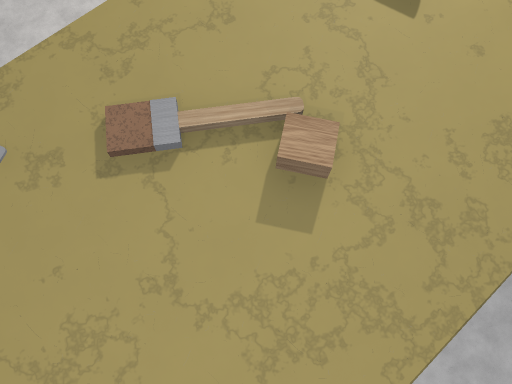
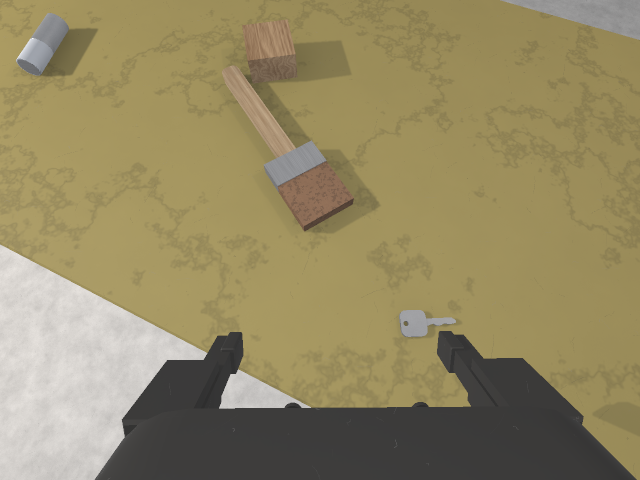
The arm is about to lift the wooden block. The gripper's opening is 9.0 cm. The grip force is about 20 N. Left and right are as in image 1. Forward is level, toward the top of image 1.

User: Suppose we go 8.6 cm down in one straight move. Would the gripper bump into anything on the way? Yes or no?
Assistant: No
